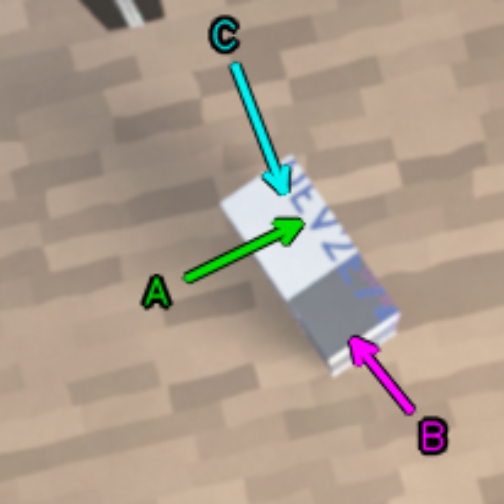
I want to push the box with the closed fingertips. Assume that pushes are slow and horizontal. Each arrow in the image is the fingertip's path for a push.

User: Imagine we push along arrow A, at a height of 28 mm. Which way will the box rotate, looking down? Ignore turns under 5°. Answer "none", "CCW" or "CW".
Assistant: CW
